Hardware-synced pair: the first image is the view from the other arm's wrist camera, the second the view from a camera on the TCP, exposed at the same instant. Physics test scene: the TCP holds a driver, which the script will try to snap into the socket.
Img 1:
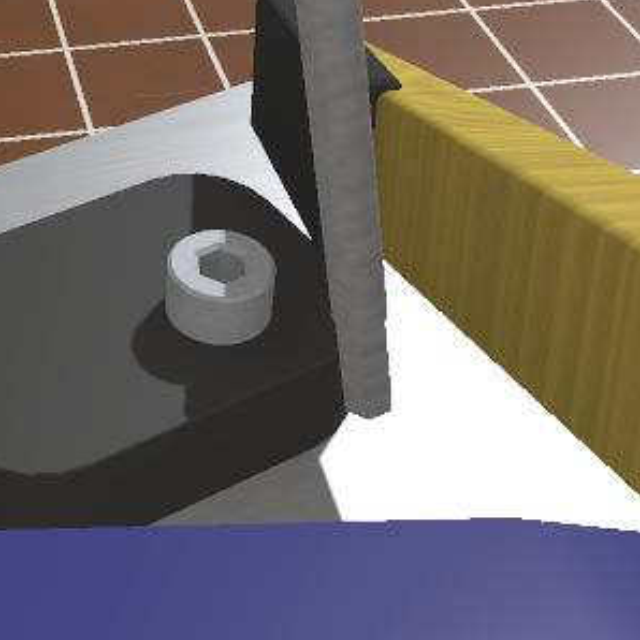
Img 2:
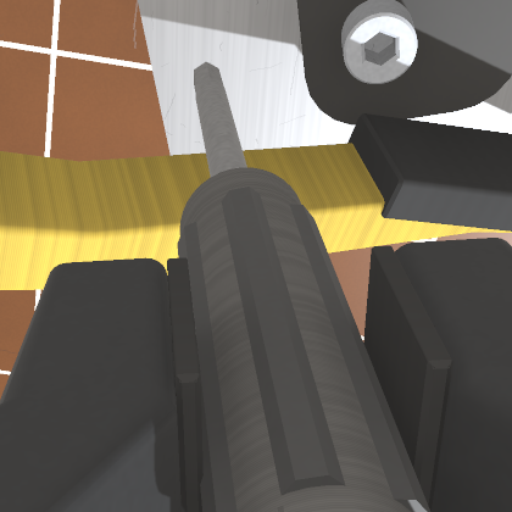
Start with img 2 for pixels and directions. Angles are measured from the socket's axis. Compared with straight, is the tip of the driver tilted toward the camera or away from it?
The tip is tilted 8° away from the camera.
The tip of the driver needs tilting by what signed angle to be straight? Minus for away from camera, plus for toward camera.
+8°
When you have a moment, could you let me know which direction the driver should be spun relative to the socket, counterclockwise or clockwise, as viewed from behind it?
Counterclockwise
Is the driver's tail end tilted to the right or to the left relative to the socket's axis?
Right
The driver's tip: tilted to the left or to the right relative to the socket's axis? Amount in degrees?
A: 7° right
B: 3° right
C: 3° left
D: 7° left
D
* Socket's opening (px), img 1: x=221, y=262
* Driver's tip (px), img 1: x=368, y=403
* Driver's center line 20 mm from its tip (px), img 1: x=349, y=214
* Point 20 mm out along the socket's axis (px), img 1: x=234, y=99
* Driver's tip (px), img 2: x=206, y=76
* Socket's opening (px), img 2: x=380, y=50
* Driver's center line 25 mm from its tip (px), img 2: x=218, y=128
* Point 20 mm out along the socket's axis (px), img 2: x=393, y=111
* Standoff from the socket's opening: 0.6 cm
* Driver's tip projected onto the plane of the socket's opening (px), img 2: x=207, y=59
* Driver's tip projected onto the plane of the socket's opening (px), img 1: x=360, y=450
